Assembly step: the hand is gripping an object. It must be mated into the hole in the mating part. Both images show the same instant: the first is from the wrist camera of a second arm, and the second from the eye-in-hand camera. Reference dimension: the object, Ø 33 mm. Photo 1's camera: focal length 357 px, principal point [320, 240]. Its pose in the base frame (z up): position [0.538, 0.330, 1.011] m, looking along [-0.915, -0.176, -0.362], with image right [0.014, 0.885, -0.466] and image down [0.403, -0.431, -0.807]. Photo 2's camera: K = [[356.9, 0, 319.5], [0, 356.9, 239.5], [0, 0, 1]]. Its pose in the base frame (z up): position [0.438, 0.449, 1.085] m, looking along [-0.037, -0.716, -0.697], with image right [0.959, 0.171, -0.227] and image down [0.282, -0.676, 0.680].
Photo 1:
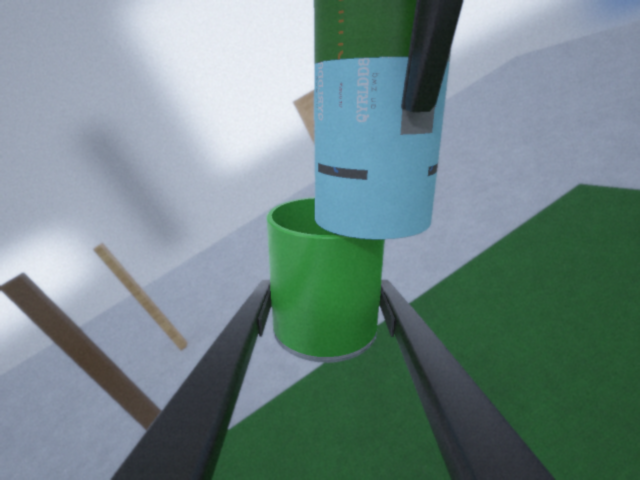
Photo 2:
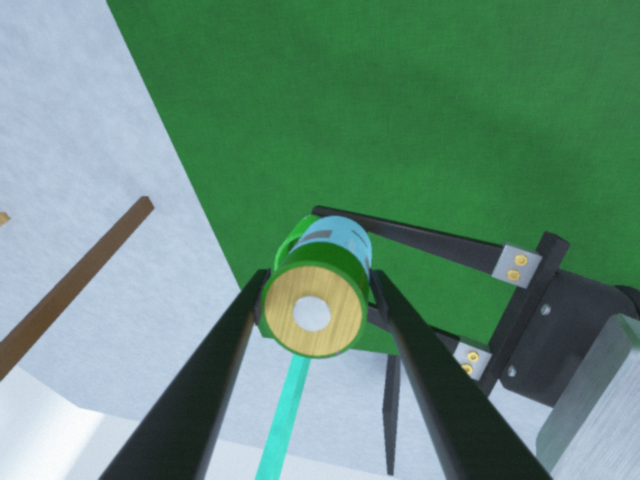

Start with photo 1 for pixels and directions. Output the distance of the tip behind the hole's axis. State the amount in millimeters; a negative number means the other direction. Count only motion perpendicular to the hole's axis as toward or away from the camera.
-6.9
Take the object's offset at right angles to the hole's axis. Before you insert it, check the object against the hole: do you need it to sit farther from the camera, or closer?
Farther
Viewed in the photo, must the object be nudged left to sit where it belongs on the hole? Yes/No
Yes
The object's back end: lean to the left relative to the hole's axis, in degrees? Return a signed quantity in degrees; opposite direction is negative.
0.8
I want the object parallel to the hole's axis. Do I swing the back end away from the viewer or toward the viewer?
Toward
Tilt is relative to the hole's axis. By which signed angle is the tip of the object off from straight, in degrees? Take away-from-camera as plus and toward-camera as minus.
-2.2°
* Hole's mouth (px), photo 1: [326, 213]
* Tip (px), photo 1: [371, 219]
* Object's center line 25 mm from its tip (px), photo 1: [376, 129]
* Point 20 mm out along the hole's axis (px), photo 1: [327, 148]
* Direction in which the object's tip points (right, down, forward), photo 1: [0.00, 0.93, 0.37]
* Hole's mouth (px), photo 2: [312, 269]
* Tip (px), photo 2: [335, 250]
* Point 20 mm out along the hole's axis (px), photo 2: [305, 286]
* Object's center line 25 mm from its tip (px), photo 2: [328, 269]
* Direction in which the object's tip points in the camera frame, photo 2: [0.16, -0.28, 0.95]
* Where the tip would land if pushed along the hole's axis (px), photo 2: [336, 249]
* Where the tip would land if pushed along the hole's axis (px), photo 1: [371, 223]
